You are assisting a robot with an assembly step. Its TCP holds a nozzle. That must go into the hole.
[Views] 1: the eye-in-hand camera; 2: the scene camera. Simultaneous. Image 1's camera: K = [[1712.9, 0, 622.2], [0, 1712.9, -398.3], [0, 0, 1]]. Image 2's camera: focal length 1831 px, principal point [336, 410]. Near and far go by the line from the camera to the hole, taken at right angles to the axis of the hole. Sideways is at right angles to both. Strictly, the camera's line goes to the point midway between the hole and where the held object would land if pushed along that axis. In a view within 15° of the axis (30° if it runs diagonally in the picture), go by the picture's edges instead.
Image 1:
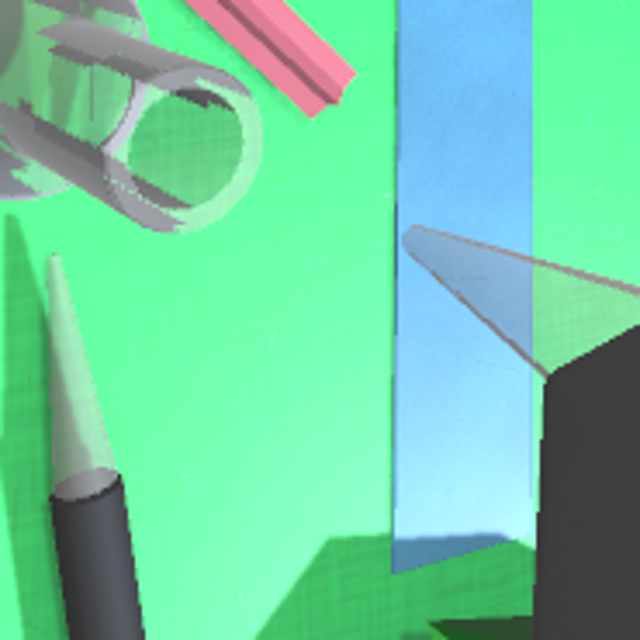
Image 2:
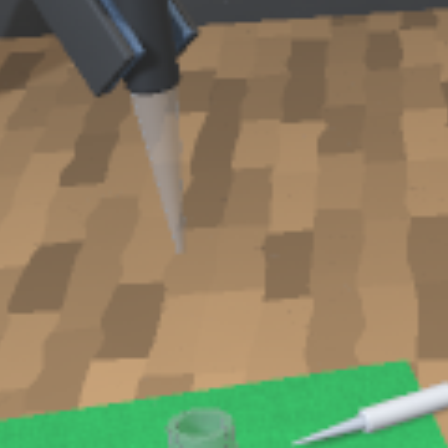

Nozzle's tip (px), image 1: [413, 238]
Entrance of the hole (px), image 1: [186, 148]
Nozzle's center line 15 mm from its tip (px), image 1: [499, 286]
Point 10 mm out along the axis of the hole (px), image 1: [220, 164]
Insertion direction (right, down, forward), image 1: [-0.56, 0.10, 0.82]
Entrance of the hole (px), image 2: [200, 423]
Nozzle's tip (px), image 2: [180, 251]
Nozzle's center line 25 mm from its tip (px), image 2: [165, 159]
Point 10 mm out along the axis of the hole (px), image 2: [195, 391]
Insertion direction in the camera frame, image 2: [0.07, 0.87, 0.48]
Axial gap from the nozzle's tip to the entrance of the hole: 5.15 cm
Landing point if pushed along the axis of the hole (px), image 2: [203, 425]
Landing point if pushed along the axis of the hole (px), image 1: [199, 140]
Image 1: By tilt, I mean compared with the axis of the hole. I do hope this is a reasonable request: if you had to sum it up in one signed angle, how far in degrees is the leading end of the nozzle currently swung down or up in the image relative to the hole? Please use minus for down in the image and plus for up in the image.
+2.1°
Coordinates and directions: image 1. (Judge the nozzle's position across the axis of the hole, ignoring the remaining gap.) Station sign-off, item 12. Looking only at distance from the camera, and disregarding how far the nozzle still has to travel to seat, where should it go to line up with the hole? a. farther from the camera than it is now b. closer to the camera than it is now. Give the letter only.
b
